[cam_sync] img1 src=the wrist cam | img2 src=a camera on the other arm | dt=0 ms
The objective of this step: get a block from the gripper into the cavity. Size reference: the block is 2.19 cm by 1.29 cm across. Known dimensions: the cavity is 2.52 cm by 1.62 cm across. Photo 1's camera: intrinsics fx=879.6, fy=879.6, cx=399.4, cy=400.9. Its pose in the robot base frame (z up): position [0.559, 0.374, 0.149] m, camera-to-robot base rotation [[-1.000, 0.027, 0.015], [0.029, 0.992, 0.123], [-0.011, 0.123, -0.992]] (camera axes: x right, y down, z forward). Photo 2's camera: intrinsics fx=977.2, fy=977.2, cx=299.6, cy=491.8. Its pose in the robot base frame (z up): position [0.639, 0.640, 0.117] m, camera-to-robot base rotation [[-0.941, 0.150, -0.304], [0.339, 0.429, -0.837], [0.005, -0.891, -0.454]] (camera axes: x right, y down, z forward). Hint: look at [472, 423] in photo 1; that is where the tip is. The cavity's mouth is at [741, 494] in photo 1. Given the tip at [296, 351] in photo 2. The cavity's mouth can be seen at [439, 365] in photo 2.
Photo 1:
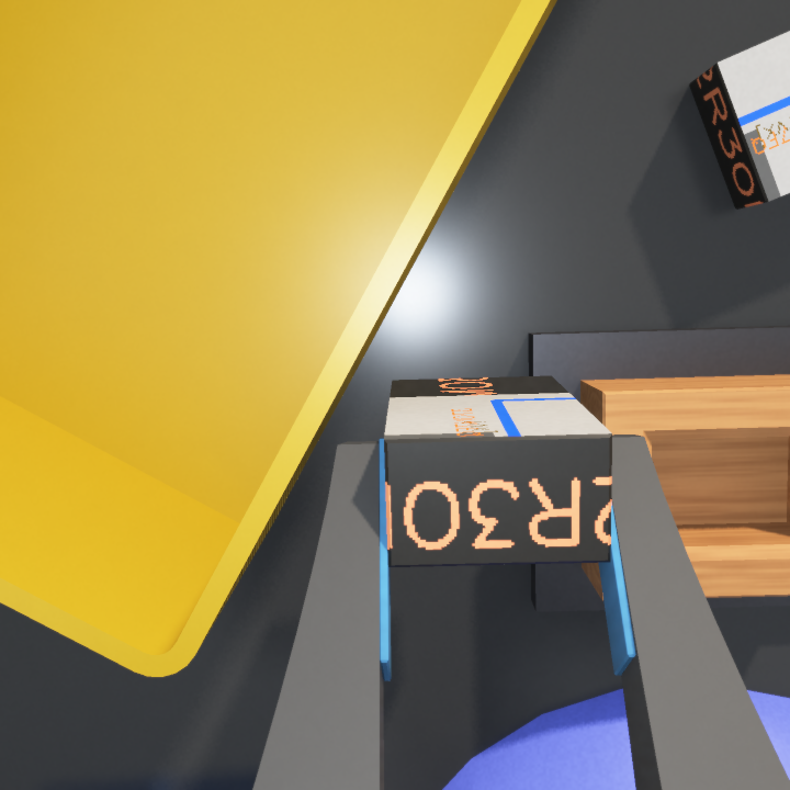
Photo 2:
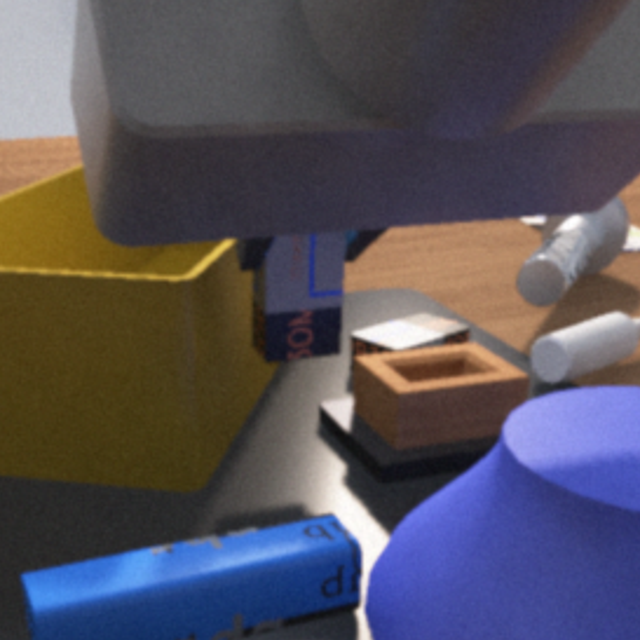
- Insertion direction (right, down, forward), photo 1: [0.01, -0.12, 0.99]
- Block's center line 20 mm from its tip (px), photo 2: [297, 281]
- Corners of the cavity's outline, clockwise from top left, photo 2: [387, 361], [465, 352], [493, 370], [412, 380]
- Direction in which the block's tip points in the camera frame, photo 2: [-0.02, 0.87, 0.50]
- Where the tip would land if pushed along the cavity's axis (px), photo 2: [296, 367]
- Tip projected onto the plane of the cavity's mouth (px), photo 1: [469, 418]

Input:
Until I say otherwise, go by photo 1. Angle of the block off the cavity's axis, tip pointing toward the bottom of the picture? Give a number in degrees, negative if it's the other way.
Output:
-3

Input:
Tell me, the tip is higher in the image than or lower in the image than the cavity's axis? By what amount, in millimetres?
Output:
11.1 mm higher

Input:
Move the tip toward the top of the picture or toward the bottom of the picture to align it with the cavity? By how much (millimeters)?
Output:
11.1 mm down

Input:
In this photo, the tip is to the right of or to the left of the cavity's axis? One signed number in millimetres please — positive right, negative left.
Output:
-39.6

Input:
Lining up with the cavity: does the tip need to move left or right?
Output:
Right

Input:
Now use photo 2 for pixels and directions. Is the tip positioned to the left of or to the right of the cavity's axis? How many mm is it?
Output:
40.9 mm left

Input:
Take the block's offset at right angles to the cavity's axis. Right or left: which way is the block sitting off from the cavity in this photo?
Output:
left

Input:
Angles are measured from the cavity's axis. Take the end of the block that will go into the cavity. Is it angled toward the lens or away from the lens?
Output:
Away from the lens

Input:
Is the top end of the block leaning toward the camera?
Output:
Yes

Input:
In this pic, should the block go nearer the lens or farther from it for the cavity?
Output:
Farther

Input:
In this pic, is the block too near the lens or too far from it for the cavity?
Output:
Too near
